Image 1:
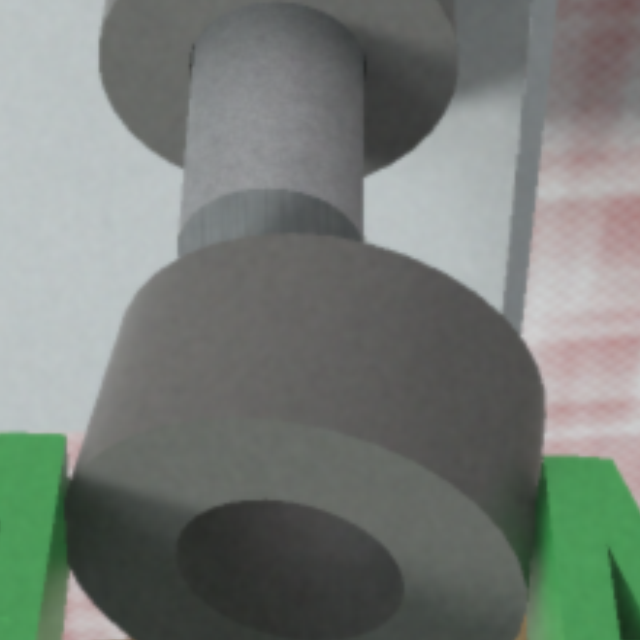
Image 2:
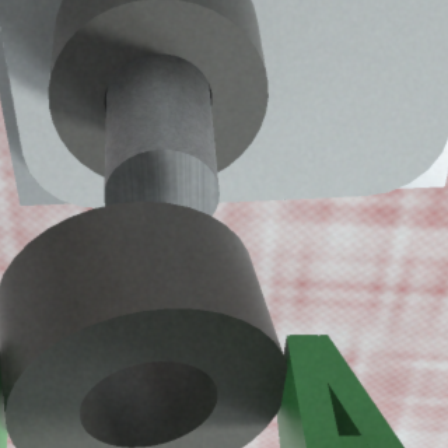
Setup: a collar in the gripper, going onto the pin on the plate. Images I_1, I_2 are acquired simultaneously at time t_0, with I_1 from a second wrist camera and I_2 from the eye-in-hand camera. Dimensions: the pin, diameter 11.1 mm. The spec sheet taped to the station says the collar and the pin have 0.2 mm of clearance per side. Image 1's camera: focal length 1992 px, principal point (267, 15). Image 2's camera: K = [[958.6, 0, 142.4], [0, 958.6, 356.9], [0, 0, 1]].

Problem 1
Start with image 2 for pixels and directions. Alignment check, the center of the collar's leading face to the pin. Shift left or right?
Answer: right
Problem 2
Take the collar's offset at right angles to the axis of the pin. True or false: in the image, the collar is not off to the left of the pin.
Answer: False
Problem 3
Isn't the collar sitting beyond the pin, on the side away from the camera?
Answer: Yes
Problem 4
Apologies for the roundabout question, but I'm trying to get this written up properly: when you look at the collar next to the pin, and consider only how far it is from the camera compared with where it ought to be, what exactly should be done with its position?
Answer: Move it closer to the camera
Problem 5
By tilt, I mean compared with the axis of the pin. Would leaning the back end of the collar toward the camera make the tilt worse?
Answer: No
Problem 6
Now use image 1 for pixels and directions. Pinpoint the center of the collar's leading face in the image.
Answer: (328, 383)
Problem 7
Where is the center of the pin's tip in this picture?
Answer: (270, 252)
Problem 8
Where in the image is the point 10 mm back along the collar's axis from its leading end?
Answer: (296, 535)
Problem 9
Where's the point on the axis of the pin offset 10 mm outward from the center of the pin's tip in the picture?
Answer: (265, 388)
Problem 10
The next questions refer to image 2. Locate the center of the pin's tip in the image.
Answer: (161, 197)
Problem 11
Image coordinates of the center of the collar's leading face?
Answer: (126, 299)
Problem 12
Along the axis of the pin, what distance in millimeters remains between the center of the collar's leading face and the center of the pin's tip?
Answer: 11.4 mm
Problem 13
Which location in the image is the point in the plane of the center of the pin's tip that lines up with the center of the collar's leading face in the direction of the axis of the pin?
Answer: (126, 217)
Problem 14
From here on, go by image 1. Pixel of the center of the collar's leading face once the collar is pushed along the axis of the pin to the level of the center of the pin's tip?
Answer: (330, 226)
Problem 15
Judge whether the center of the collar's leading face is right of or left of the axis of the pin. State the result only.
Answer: right
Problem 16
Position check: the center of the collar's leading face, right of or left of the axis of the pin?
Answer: right
